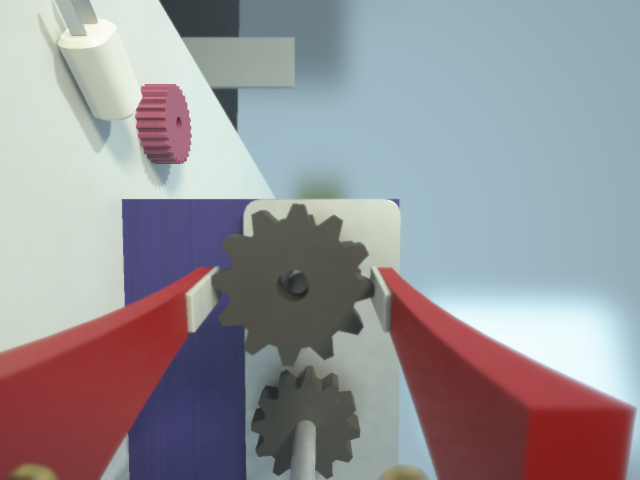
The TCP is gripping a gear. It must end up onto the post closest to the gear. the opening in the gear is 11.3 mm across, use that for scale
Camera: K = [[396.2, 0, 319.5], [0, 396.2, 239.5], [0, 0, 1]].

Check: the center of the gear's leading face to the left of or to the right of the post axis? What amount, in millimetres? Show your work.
Leading end at (296, 278), post at (300, 286)
Gap along the axis ≈ 0.4 mm
Pushed straight on, it lands at (296, 278)
Its miss has a component of 4.5 px to the left
Scale that way ≈ 2.58 px/mm
Offset = 4.5 / 2.58 = 1.7 mm
=> left, 1.7 mm
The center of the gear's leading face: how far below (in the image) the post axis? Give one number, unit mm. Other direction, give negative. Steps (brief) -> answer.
Leading end at (296, 278), post at (300, 286)
Gap along the axis ≈ 0.4 mm
Pushed straight on, it lands at (296, 278)
Its miss has a component of 8.0 px toward the top of the picture
Scale that way ≈ 2.56 px/mm
Offset = 8.0 / 2.56 = 3.1 mm
=> -3.1
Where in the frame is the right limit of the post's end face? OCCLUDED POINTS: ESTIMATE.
(314, 286)
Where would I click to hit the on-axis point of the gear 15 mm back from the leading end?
(293, 285)
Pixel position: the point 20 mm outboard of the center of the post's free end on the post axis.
(297, 296)
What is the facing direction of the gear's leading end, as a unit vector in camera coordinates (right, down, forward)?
[0.01, -0.06, 1.00]
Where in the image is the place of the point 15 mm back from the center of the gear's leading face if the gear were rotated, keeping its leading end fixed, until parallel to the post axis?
(293, 285)
